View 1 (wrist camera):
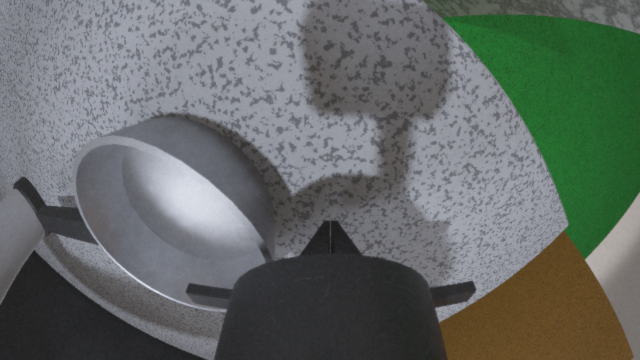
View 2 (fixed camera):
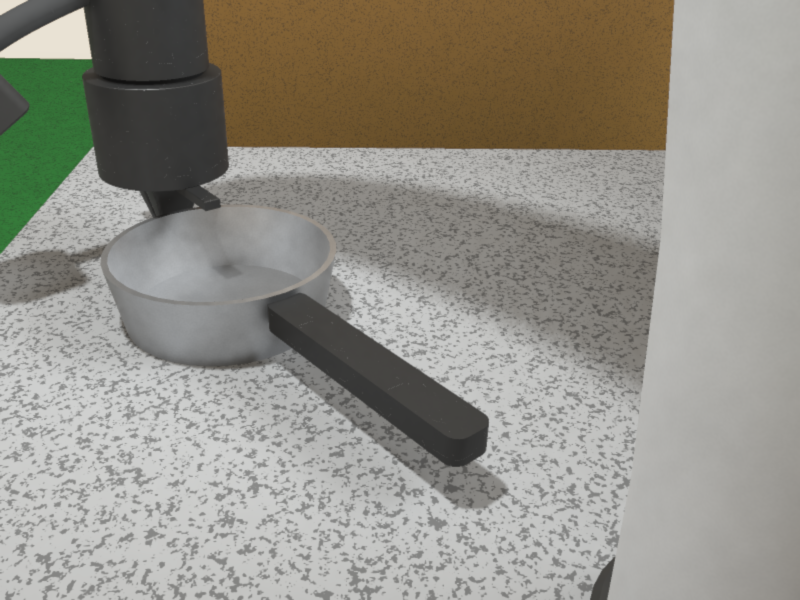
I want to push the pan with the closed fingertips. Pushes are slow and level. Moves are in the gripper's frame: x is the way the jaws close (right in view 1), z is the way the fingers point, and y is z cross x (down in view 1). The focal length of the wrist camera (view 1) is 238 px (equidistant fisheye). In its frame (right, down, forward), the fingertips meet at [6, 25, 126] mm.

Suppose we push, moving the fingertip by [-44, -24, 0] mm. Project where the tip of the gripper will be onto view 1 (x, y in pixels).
[242, 190]

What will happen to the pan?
It slides, and turns counterclockwise by about 15° (seen from above).
